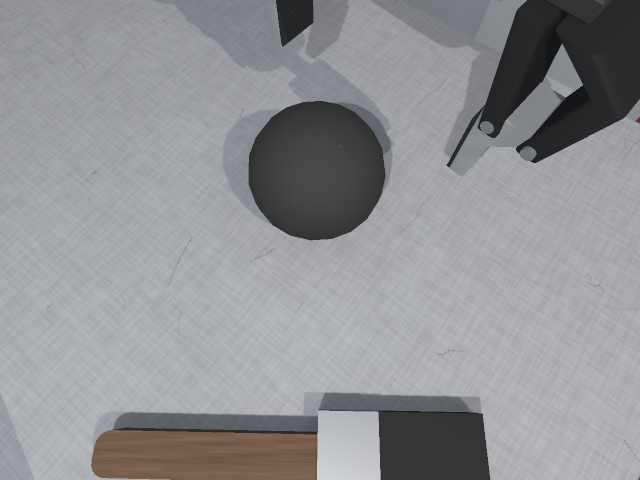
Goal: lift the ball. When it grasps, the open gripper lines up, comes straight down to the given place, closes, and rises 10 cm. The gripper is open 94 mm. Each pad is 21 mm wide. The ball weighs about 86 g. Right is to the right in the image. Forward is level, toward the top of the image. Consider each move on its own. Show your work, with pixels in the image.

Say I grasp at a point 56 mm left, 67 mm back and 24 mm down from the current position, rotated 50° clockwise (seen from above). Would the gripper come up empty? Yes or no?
Open fingertips: (233, 359) and (259, 157)
Their height above the table: 34 mm
Way in: a finger hits the ball at (274, 126).
Answer: Yes

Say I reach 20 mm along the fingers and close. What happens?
Open fingertips: (301, 67) and (447, 174)
Their height above the table: 38 mm
Way in: clear.
The fingers overlap it by 11 mm from their tips.
They meet a corner or a slope.
That's too steep for friction to hold.
Answer: It slips out as the fingers close.

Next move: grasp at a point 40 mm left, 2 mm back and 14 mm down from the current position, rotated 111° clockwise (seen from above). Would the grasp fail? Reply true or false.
Open fingertips: (195, 151) and (374, 78)
Their height above the table: 44 mm
Way in: clear.
The fingers overlap it by 15 mm from their tips.
They meet a corner or a slope.
That's too steep for friction to hold.
Answer: true
